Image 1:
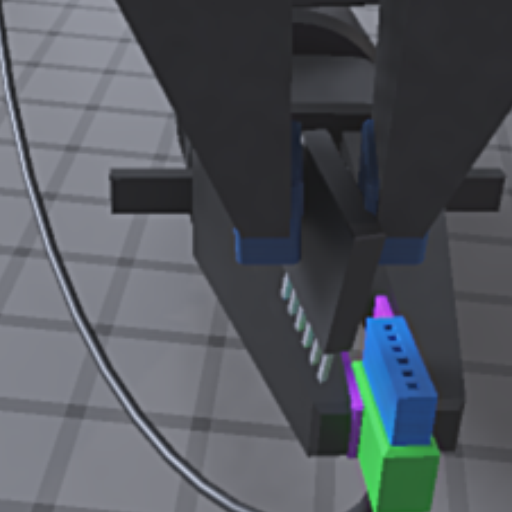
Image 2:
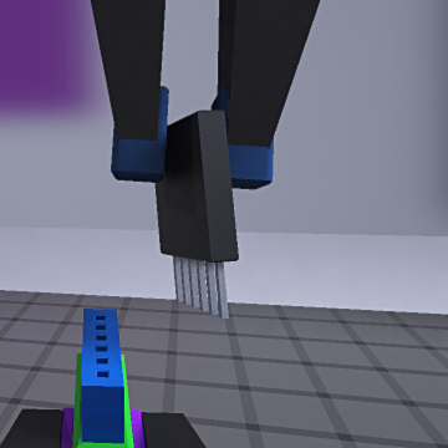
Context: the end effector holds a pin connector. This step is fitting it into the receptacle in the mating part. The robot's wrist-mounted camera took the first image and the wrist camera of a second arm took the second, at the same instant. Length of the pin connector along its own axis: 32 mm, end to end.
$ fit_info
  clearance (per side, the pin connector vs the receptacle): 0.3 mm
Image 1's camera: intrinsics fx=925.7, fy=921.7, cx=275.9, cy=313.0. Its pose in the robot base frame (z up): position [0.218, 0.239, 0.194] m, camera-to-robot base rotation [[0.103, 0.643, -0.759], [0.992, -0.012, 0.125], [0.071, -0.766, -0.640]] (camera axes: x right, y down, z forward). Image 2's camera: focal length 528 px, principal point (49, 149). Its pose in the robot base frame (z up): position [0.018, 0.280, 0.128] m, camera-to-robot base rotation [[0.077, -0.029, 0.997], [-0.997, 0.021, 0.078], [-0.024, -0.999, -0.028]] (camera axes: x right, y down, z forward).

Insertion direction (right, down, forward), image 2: [0.03, 0.98, 0.18]
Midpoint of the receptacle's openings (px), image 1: (400, 354)
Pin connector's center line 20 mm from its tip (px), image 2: (189, 191)
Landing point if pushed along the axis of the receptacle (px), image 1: (301, 364)
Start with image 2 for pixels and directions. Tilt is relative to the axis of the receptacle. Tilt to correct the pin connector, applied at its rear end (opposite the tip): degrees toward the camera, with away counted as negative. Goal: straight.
17°
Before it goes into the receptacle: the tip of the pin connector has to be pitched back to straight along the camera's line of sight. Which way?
Away from the lens
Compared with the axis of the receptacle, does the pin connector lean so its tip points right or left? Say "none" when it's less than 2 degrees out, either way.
Right
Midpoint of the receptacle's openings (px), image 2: (101, 342)
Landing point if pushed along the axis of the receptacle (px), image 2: (199, 337)
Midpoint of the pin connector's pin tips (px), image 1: (303, 335)
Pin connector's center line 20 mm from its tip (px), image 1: (324, 246)
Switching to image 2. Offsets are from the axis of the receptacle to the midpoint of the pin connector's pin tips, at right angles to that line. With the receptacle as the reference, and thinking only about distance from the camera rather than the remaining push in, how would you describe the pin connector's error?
Further from the camera than the target
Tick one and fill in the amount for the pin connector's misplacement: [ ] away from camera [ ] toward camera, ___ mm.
Away from camera, 4 mm
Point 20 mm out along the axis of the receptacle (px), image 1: (415, 246)
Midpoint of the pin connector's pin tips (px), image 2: (200, 308)
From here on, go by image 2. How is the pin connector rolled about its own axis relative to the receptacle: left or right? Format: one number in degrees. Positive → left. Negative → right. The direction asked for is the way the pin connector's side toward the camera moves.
-14
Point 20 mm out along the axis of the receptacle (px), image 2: (100, 231)
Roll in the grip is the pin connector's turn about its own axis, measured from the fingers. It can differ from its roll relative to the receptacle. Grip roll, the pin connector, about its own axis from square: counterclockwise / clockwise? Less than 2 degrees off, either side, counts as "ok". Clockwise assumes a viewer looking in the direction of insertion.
Counterclockwise
